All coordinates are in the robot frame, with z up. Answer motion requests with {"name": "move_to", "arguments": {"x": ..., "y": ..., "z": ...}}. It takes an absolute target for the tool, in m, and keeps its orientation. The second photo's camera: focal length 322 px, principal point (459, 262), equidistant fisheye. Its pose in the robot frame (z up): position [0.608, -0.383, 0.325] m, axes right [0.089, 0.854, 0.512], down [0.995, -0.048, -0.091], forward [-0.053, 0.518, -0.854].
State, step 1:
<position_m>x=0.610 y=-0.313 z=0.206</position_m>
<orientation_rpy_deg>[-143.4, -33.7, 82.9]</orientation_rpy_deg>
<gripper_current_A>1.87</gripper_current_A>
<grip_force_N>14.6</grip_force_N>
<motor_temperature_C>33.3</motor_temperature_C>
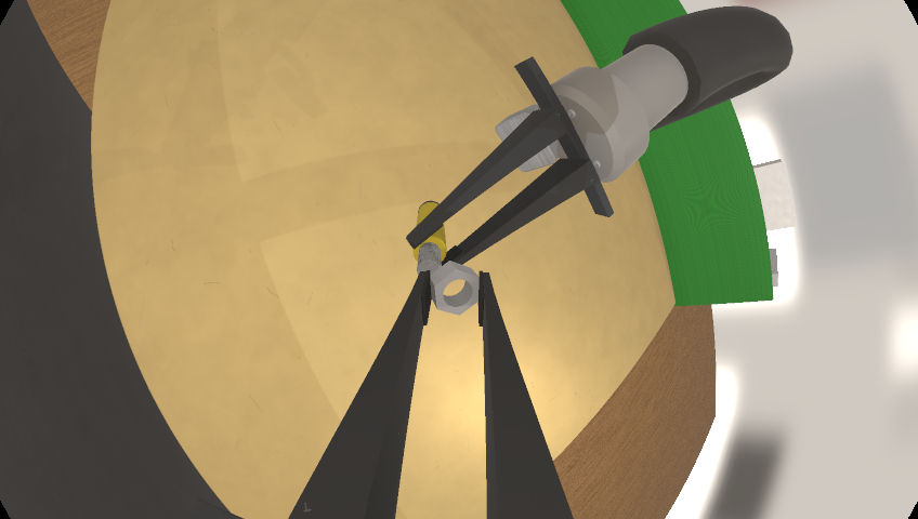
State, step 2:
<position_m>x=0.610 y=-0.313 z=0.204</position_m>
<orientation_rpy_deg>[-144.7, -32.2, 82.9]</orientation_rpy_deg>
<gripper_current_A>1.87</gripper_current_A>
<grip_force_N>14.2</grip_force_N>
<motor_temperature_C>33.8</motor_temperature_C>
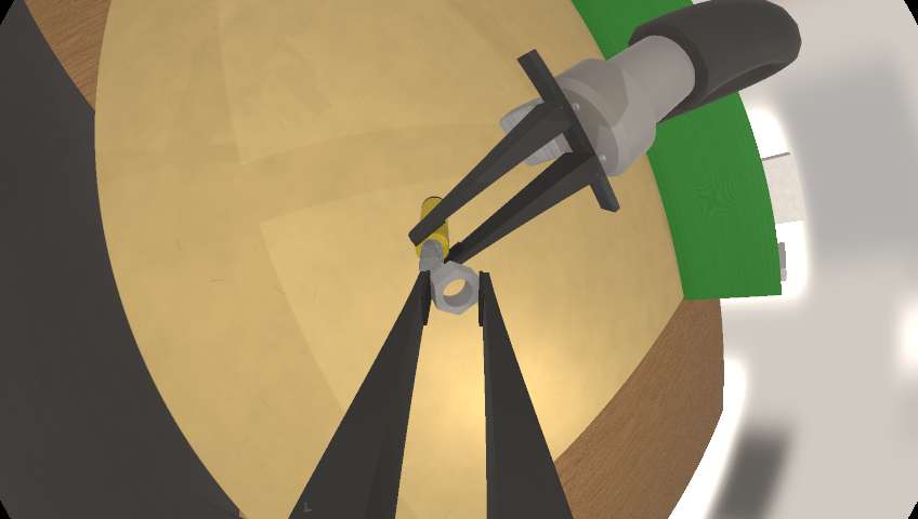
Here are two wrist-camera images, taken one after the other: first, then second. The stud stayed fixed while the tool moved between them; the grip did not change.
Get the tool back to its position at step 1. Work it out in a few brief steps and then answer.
Now at x=0.610 y=-0.313 z=0.204
Move by x=0.000 y=0.000 z=0.002
x: 0.610 + 0.000 = 0.610
y: -0.313 + 0.000 = -0.313
z: 0.204 + 0.002 = 0.206
So: {"name": "move_to", "arguments": {"x": 0.610, "y": -0.313, "z": 0.206}}
